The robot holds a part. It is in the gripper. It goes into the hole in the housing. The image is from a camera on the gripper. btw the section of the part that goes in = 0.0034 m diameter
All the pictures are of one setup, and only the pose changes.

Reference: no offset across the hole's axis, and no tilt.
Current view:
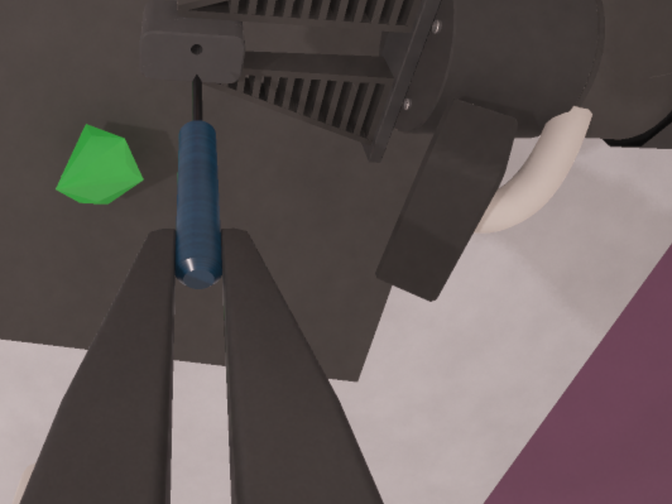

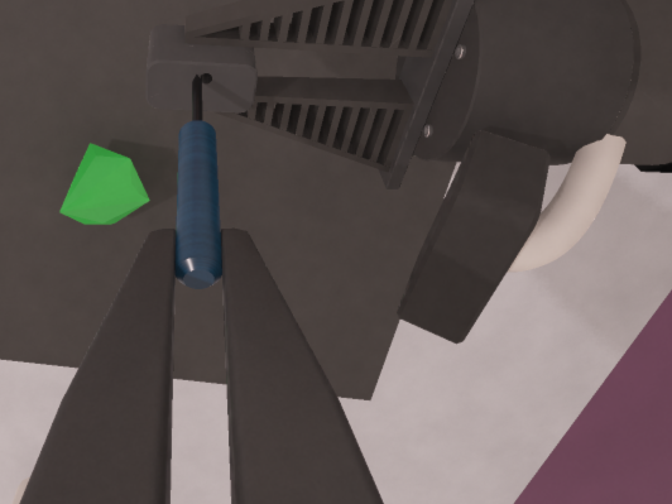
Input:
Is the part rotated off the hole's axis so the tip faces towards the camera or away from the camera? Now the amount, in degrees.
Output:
0.0 degrees
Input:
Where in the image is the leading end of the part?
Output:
x=196, y=74

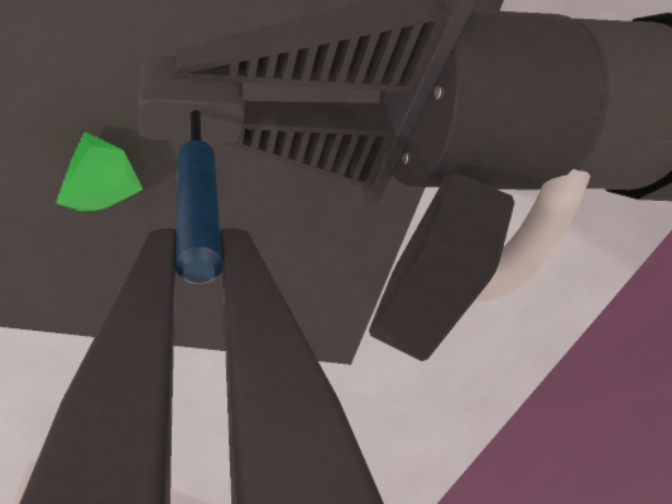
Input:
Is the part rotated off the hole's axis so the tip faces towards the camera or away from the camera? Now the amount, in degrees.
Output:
Away, 16.9 degrees
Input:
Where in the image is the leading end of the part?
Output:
x=195, y=110

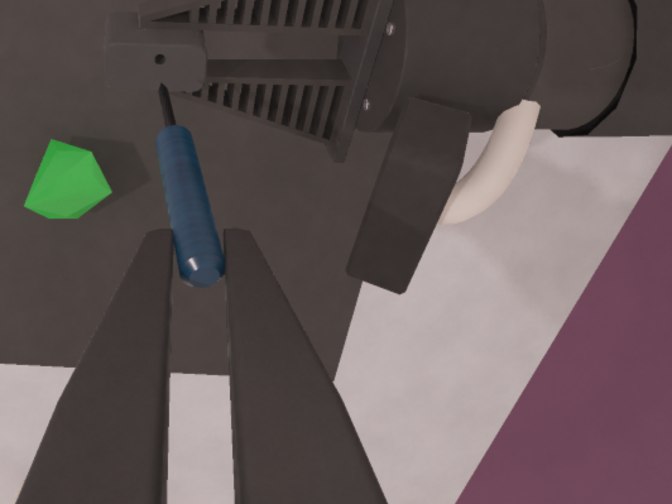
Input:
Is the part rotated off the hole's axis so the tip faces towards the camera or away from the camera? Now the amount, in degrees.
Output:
Away, 1.0 degrees
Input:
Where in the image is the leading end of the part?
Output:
x=161, y=83

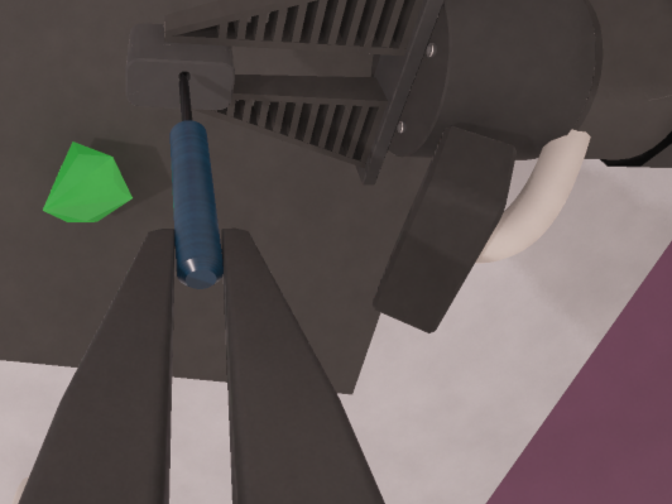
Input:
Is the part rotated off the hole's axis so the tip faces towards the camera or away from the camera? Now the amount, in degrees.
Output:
0.0 degrees
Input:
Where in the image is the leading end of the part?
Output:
x=183, y=74

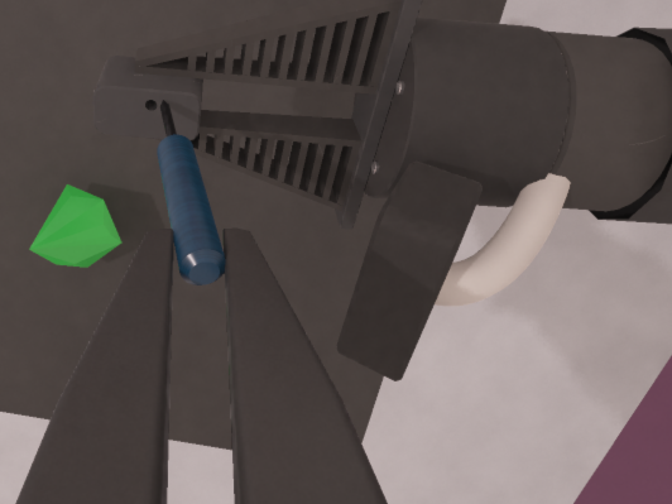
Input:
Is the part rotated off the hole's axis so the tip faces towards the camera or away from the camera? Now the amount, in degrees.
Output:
Away, 3.0 degrees
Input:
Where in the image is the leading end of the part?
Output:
x=163, y=100

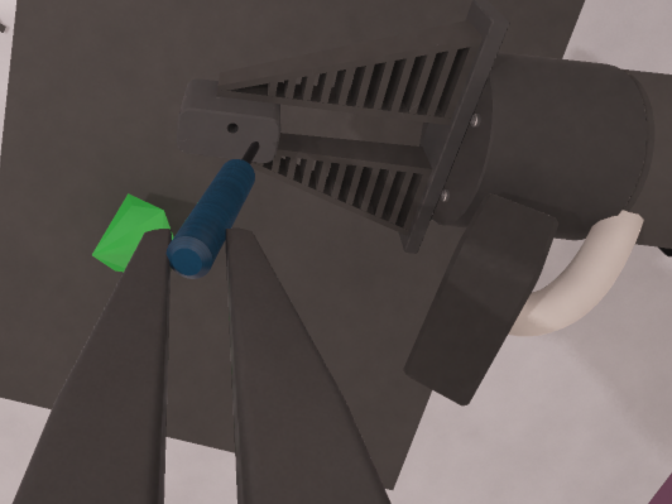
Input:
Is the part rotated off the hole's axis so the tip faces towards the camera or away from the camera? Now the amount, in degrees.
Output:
Away, 11.4 degrees
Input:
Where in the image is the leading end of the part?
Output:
x=257, y=141
